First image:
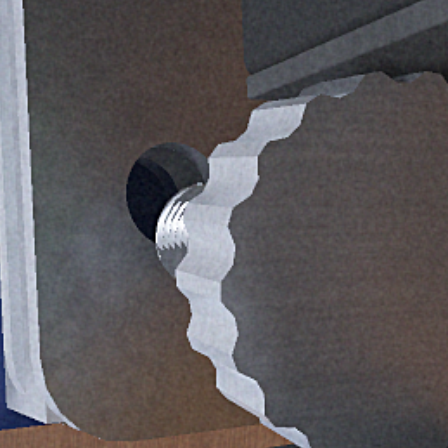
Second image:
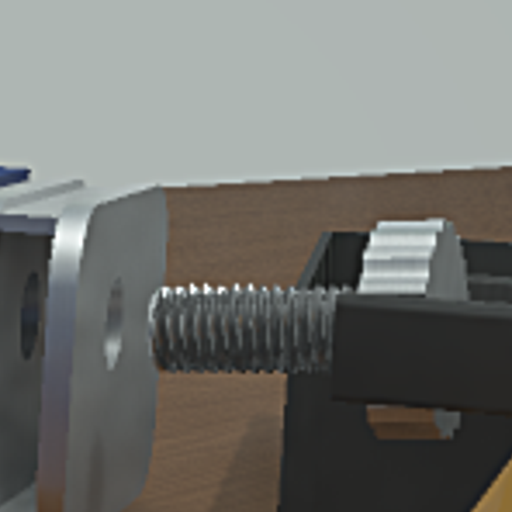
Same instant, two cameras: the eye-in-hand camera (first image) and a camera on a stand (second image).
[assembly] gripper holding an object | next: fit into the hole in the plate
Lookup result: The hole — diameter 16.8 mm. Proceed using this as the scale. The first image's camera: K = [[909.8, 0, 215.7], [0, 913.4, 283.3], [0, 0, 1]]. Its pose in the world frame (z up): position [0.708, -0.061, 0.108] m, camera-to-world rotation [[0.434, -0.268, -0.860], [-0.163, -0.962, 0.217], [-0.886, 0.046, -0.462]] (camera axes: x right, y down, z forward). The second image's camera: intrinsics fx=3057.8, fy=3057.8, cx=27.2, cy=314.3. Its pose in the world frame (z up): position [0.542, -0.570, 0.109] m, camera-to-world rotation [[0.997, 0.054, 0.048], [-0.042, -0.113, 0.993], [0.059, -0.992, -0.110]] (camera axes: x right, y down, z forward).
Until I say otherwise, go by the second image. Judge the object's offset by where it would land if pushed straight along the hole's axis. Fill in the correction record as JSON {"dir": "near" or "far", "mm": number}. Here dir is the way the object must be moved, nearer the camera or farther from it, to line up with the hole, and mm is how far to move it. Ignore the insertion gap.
{"dir": "far", "mm": 7.0}

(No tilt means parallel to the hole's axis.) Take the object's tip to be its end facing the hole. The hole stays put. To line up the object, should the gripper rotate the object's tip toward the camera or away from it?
Rotate the tip 8° toward the camera.

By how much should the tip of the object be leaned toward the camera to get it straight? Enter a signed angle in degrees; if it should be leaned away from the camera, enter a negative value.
8°

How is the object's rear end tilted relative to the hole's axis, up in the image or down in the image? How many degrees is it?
up, 4°

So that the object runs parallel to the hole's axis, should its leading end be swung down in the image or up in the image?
up
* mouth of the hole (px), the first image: (175, 195)
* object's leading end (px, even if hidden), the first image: (203, 236)
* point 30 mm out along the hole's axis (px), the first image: (273, 172)
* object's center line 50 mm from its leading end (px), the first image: (389, 271)
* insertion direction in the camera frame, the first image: [-0.46, 0.01, 0.89]
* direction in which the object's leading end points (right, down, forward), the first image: [-0.38, -0.12, 0.92]
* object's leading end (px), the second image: (159, 329)
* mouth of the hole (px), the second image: (114, 322)
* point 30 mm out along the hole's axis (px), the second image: (277, 335)
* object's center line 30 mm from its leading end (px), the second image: (321, 330)
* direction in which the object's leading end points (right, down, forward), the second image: [-0.94, 0.00, 0.34]
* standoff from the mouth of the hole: 9.5 mm
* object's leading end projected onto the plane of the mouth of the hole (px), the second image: (107, 325)
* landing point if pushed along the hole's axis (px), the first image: (176, 240)

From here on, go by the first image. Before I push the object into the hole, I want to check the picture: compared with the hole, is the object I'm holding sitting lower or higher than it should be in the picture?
lower

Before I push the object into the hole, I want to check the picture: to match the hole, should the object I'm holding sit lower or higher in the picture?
higher
